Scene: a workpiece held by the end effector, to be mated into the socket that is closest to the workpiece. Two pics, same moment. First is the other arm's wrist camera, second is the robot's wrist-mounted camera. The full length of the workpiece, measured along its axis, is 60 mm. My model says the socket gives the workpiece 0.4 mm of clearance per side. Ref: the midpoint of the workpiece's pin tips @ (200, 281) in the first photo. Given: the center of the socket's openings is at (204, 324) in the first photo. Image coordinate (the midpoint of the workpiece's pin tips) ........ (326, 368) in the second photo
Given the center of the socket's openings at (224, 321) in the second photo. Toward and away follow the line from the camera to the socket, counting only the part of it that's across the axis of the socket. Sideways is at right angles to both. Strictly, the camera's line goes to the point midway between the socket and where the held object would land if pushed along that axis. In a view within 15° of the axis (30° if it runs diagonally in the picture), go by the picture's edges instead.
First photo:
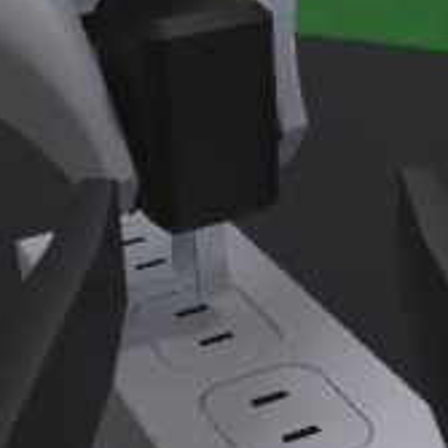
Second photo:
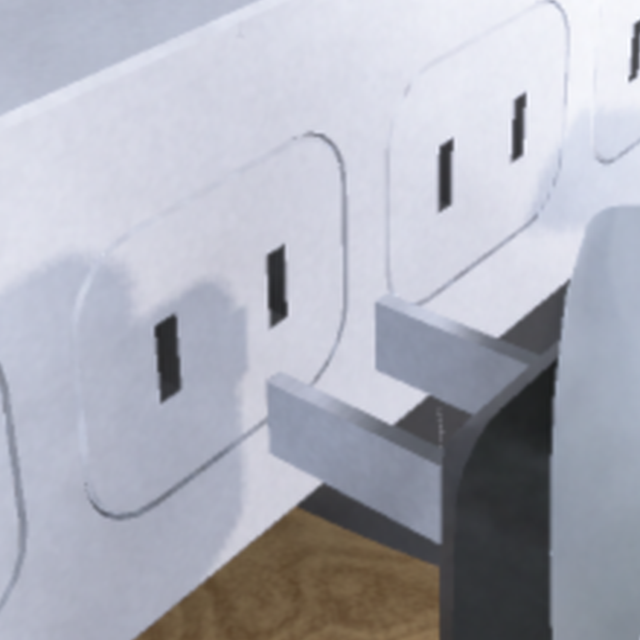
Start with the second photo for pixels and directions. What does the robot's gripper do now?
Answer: It's lined up and straight, so guide it straight in.
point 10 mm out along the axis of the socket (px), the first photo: (200, 282)
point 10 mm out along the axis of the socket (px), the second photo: (324, 368)
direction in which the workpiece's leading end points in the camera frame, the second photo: [-0.74, -0.24, 0.63]
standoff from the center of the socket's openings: 10.2 mm
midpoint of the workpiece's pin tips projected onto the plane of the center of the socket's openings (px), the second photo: (225, 320)
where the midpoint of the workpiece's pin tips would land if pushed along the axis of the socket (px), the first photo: (204, 324)
